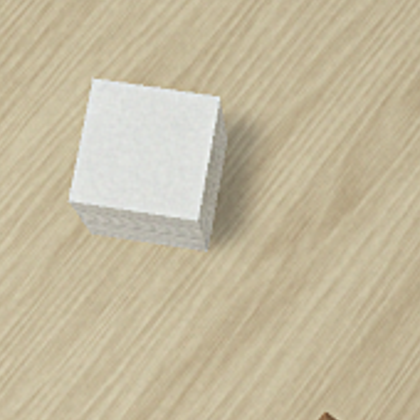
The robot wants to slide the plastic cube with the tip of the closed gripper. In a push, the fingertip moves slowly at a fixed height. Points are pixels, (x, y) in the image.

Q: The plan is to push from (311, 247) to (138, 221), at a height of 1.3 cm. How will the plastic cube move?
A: It slides, and turns clockwise by about 40° (seen from above).

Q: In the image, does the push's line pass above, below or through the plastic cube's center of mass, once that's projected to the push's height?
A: Below it

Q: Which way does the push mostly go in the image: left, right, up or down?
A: left
